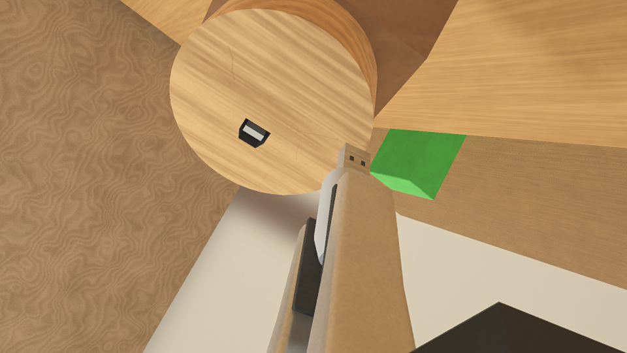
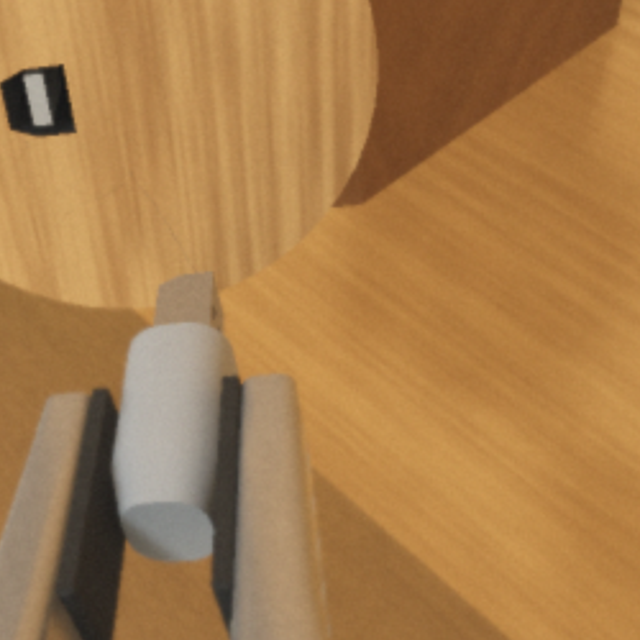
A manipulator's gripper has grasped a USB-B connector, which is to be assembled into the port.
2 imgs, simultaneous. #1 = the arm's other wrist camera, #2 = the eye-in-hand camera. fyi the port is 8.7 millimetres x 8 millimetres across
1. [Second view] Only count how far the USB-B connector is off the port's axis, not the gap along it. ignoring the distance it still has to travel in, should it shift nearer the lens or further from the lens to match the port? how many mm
nearer the lens, 22.0 mm
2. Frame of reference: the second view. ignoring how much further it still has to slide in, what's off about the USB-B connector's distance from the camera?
it's too far
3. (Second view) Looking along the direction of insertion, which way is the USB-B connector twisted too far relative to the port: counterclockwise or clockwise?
counterclockwise
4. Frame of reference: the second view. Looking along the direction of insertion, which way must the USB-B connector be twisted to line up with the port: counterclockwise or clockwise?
clockwise
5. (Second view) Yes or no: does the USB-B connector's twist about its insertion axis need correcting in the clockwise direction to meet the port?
Yes
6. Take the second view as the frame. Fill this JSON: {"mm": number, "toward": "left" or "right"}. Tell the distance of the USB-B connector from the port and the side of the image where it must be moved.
{"mm": 21.6, "toward": "left"}
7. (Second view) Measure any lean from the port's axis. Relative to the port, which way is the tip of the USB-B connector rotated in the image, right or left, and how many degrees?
Right, 3 degrees
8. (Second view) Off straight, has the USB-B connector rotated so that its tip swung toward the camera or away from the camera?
Toward the camera
